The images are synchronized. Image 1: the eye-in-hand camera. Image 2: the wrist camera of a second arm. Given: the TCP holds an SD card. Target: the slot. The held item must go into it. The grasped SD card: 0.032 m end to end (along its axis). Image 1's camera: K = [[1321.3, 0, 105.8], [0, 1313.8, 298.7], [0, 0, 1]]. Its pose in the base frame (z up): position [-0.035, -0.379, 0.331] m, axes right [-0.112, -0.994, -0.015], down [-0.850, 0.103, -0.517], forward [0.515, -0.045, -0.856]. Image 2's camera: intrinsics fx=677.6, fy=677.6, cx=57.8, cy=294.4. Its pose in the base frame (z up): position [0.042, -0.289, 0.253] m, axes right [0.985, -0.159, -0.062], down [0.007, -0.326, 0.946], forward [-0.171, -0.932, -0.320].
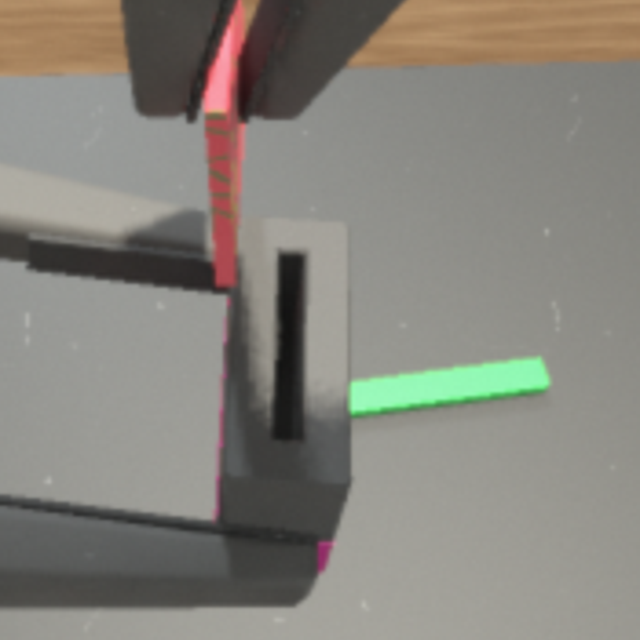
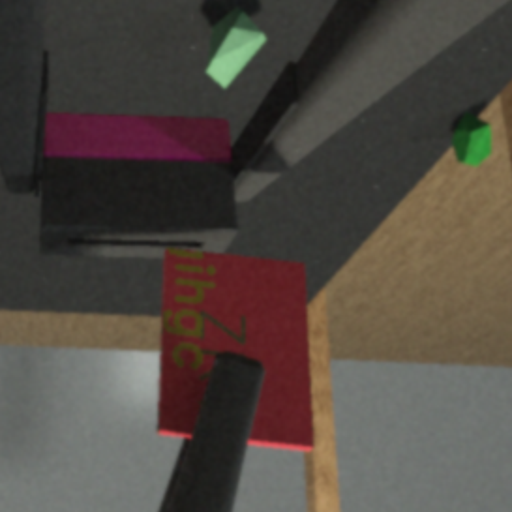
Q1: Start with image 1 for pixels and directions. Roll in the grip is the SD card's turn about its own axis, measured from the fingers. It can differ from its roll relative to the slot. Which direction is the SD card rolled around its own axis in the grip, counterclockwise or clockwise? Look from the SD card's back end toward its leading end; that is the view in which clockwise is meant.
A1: clockwise
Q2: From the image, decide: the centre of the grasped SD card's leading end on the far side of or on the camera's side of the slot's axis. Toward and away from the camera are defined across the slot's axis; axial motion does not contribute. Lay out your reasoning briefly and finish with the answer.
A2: Image 1: leading end at (231, 196), slot at (290, 341)
Image 2: leading end at (233, 257), slot at (135, 244)
Let g be the gap along the axis, d the offset away from image 1's camera, and s the offset to the right in image 1
s ≈ -8.8 mm
In image 1 it looks 15.3 mm out along the axis: 0.55 g + 0.84 d + 0.05 s = 15.3
In image 2 it looks 3.0 mm out along the axis: 0.92 g + 0.09 d + 0.38 s = 3.0
Solving: g = 5.4 mm, d = 15.2 mm
Final answer: far side
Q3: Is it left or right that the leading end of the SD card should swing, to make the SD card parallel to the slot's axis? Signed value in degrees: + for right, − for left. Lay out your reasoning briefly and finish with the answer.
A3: Leading end at (231, 196)
20 mm back along its center line: (226, 88)
If it were straight, that would be at (242, 74)
The difference has a component of 14.2 px left
At about 9.79 px/mm, that's 14.2 / 9.79 = 1.5 mm
Its back end leans asin(1.5 / 20) = 4° that way, so its leading end points right
Final answer: -4
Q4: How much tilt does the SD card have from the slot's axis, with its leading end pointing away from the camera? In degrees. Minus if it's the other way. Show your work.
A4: Leading end at (231, 196)
20 mm back along its center line: (226, 88)
If it were straight, that would be at (242, 74)
The difference has a component of 14.4 px towards the camera
At about 7.12 px/mm, that's 14.4 / 7.12 = 2.0 mm
Its back end leans asin(2.0 / 20) = 6° that way, so its leading end points away from the camera
Final answer: 6
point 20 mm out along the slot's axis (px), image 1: (309, 233)
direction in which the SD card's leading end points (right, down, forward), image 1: [0.11, 0.49, 0.87]
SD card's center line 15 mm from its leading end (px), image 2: (234, 338)
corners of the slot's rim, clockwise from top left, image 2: (68, 239), (204, 242), (199, 249), (67, 245)
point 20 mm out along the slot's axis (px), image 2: (138, 348)
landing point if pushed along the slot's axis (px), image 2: (231, 229)
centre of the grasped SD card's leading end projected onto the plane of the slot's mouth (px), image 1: (228, 224)
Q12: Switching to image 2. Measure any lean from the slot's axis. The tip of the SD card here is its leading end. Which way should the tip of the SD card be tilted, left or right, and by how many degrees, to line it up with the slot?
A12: Left, 4 degrees
